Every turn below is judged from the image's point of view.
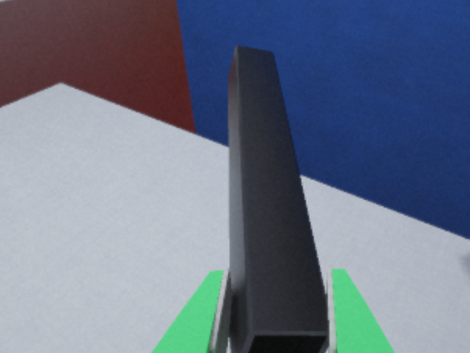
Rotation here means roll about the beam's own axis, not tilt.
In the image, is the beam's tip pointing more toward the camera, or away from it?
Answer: away

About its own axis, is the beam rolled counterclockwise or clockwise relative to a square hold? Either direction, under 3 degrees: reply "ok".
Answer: clockwise

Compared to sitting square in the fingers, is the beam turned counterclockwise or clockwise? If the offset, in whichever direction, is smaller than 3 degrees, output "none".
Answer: clockwise
